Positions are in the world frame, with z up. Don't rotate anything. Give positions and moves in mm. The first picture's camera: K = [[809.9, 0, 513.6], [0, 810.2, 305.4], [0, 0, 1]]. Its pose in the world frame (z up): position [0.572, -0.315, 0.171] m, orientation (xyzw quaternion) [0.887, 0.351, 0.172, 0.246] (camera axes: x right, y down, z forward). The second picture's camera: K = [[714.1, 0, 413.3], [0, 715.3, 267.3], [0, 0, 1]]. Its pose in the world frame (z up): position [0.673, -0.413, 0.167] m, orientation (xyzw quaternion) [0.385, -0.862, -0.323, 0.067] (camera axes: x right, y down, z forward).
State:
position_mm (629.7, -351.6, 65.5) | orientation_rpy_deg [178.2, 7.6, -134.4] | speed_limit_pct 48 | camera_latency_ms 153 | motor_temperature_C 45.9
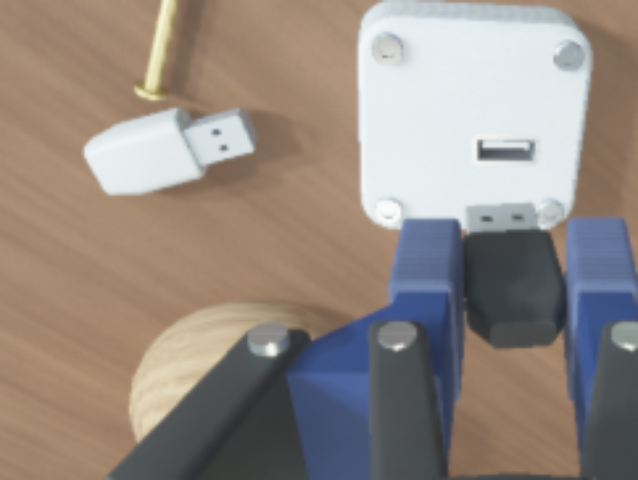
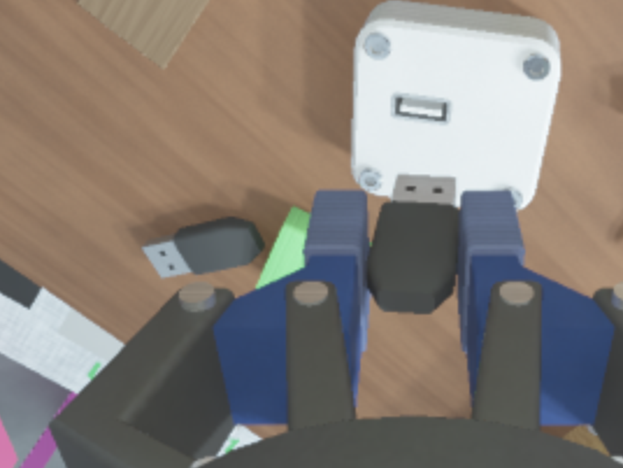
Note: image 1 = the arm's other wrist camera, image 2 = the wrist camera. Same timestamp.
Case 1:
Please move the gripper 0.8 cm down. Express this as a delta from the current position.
(0.0, 0.0, -8.0)

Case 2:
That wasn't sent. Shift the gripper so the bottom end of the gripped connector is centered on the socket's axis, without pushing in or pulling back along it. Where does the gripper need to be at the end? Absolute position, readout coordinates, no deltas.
(634.2, -348.9, 65.5)
